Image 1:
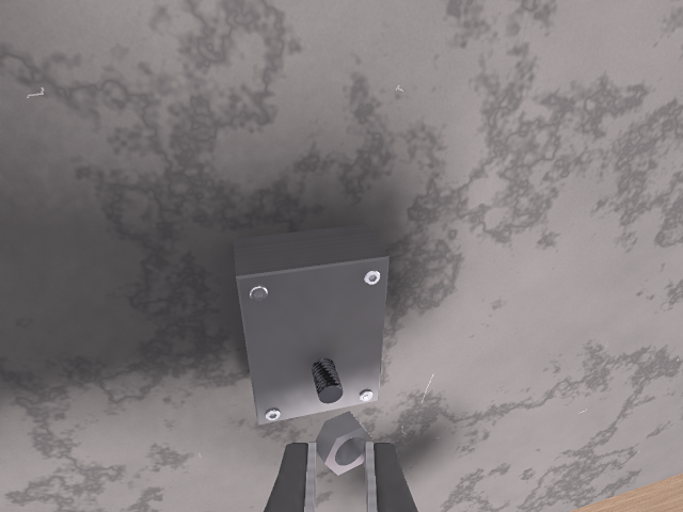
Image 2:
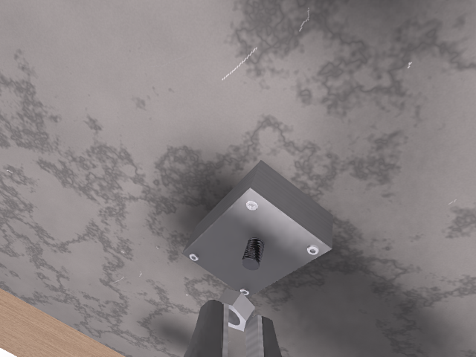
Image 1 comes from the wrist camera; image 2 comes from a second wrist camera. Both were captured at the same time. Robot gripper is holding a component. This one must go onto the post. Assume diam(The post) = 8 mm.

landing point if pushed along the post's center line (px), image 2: (249, 269)
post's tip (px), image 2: (250, 264)
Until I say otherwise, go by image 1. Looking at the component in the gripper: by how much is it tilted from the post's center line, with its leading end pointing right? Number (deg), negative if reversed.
-16.2
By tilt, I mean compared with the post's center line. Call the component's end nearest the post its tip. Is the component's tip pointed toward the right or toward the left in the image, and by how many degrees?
Toward the left, 16.2°
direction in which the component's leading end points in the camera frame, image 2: [0.53, -0.46, 0.71]
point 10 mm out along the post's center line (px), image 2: (244, 284)
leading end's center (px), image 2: (239, 302)
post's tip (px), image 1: (331, 395)
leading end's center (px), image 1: (337, 433)
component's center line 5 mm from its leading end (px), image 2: (232, 312)
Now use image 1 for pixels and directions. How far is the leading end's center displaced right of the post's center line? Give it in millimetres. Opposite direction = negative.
-1.3
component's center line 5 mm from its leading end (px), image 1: (346, 446)
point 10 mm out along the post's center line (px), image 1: (339, 422)
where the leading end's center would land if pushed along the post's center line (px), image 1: (325, 389)
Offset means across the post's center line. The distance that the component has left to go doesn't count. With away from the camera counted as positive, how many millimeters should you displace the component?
3.4 mm
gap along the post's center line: 15.6 mm
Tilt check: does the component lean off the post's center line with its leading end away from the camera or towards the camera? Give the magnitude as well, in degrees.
away, 4.9°
